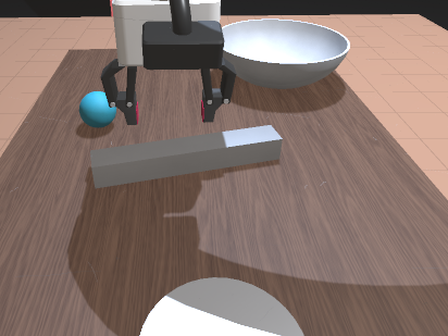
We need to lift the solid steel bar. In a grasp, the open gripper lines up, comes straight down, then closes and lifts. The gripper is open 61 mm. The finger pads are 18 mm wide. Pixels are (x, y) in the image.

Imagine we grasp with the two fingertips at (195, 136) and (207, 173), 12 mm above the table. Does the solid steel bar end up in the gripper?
Yes.
